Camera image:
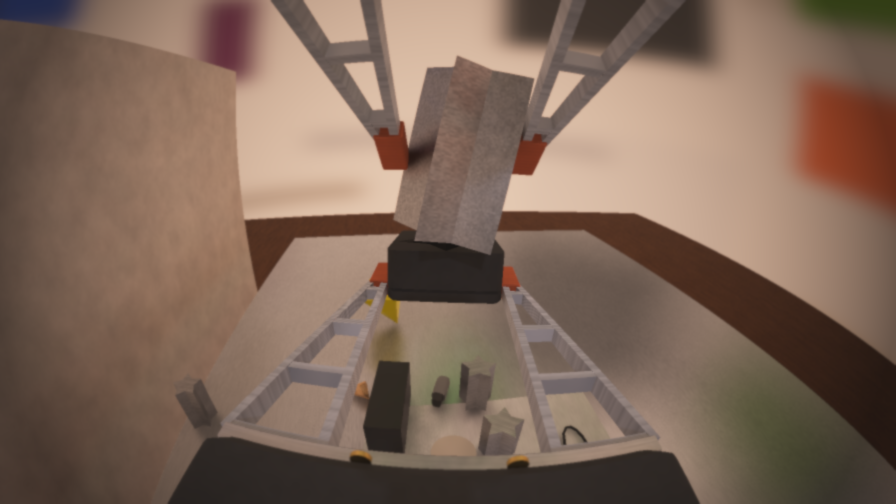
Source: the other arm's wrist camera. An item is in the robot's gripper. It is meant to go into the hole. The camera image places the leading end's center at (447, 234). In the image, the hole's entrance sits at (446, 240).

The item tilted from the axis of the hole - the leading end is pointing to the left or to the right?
Left
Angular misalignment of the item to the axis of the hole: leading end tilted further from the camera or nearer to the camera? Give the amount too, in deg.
Further, 4 degrees
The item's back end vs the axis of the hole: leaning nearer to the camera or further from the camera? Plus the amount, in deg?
Nearer, 4 degrees
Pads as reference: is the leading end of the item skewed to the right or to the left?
Left
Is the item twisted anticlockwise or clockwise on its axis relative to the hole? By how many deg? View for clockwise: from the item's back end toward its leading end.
Clockwise, 29 degrees
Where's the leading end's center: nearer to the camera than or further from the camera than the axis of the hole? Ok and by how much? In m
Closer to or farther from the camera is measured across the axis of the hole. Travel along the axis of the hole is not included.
Hard to tell from this view: somewhere between 0.046 m nearer and 0.034 m nearer. A closer look or another angle would help.
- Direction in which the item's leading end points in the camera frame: [-0.22, 0.93, 0.28]
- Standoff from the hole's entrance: 0.010 m
